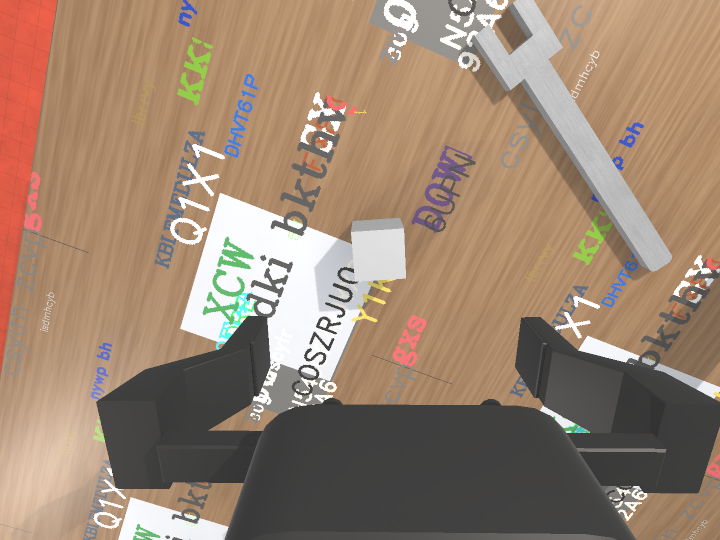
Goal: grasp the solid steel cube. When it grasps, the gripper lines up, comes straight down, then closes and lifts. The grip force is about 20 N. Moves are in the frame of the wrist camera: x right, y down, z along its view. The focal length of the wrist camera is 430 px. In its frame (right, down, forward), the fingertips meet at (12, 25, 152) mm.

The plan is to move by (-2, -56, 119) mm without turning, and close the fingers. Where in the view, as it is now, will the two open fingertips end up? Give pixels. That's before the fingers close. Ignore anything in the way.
(306, 221) and (445, 222)

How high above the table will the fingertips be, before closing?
10 mm

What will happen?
It's held firmly, and lifts cleanly.

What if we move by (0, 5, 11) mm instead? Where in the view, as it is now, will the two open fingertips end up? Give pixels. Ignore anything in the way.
(275, 348) and (506, 349)

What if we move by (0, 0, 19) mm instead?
(279, 333) and (500, 334)
